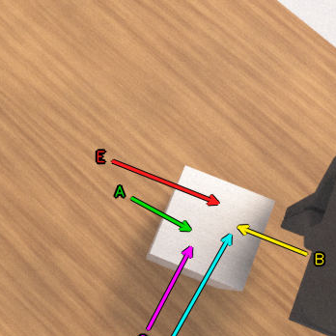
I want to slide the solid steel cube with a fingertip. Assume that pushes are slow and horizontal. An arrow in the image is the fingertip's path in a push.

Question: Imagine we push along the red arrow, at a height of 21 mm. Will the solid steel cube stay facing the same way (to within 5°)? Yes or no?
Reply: No

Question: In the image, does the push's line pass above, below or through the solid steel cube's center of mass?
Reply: Above it

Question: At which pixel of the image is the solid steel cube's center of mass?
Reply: [203, 233]

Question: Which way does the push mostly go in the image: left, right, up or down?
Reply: right
